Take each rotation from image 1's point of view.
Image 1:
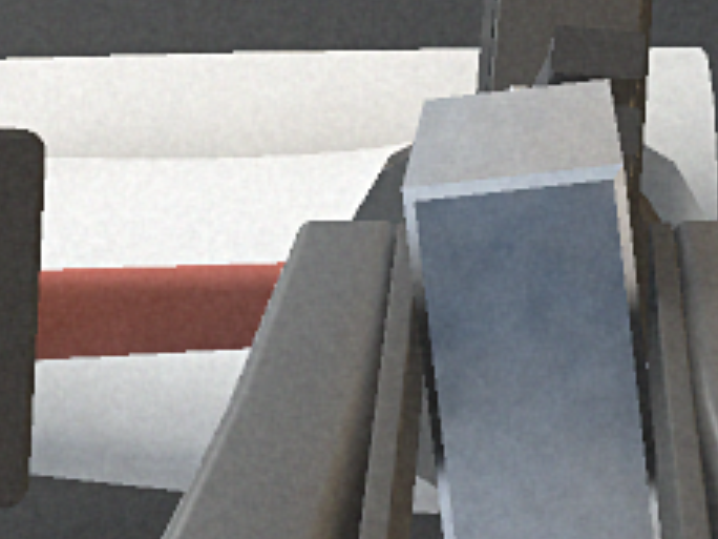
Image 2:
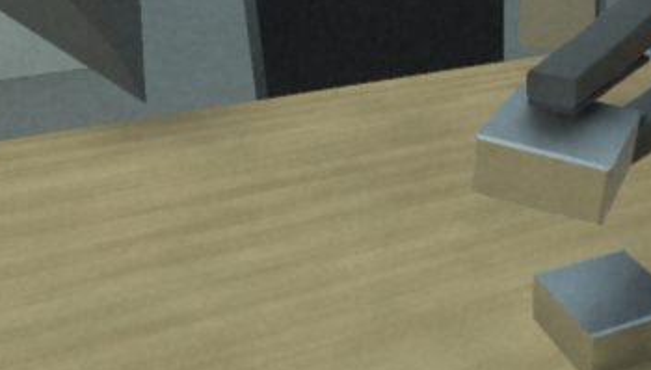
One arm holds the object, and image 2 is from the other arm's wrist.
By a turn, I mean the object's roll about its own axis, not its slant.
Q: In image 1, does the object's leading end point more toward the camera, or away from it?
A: Away
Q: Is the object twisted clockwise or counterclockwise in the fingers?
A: Counterclockwise
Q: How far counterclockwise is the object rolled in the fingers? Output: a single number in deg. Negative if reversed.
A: +6.5
